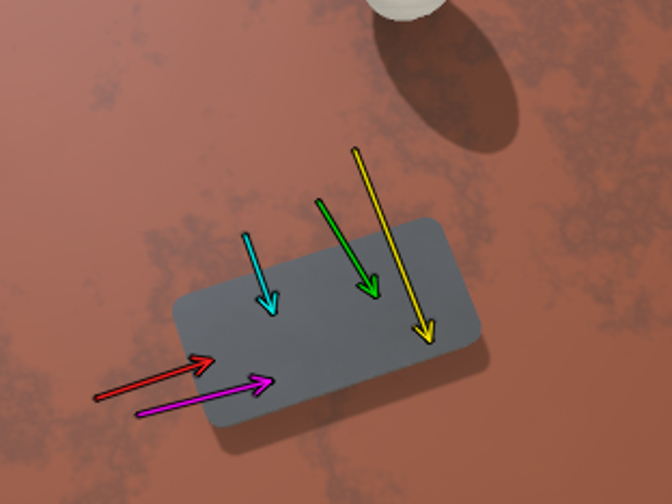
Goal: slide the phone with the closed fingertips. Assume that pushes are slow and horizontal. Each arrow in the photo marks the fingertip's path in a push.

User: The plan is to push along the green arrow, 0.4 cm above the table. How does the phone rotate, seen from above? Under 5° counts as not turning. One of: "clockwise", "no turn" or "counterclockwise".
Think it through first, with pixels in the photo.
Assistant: The push goes from (318, 201) to (375, 295).
In the photo, it goes mostly down.
The center of mass is at (325, 321).
The push's line passes right of the center of mass.
Pushing down, right of the center of mass, turns it clockwise.
Answer: clockwise
